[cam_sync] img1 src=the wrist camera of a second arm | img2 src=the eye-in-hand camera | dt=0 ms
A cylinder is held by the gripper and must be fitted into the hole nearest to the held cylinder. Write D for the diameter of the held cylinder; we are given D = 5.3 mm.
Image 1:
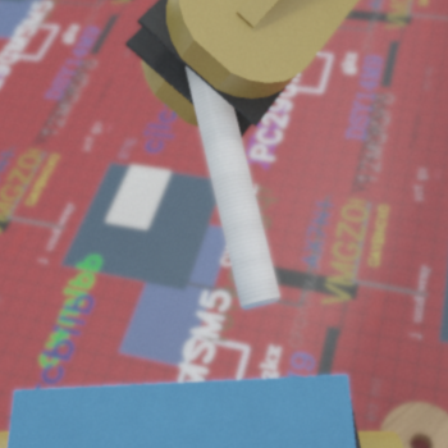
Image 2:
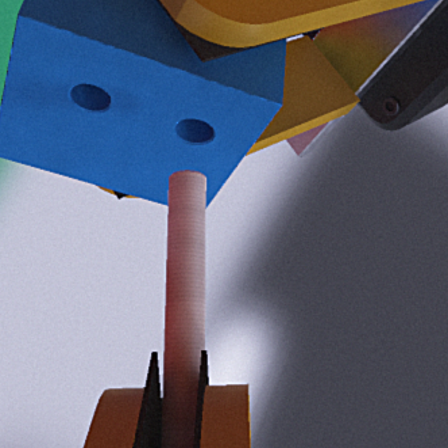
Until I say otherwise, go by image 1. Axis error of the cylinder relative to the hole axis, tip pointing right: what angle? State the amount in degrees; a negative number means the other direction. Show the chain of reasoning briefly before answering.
Tip at (261,305)
30 mm back along its center line: (211,96)
If it were straight, that would be at (251,111)
The difference has a component of 39.2 px left
At about 6.84 px/mm, that's 39.2 / 6.84 = 5.7 mm
Its tail end leans asin(5.7 / 30) = 11° that way, so its tip points right
=> 11

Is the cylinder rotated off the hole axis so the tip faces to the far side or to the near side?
Far side

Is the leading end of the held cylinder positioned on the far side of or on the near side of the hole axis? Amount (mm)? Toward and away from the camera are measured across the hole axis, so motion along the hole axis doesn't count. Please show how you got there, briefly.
Image 1: tip at (261,305), hole at (234,391)
Image 2: tip at (187,175), hole at (194,132)
Let g be the gap along the axis, d the offset away from image 1's camera, and s the offset to the right in image 1
s ≈ 3.8 mm
In image 1 it looks 10.6 mm out along the axis: 0.99 g - 0.14 d = 10.6
In image 2 it looks 0.1 mm across the axis (right is positive): -0.96 d + 0.26 s = 0.1
Solving: g = 10.8 mm, d = 0.9 mm
=> Far side, 0.9 mm
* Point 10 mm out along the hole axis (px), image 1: (231,311)
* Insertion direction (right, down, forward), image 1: [0.05, 0.90, -0.42]
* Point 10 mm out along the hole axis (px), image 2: (185,185)
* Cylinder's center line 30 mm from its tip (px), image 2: (183,404)
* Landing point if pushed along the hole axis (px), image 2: (197,116)
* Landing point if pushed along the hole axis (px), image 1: (265,391)
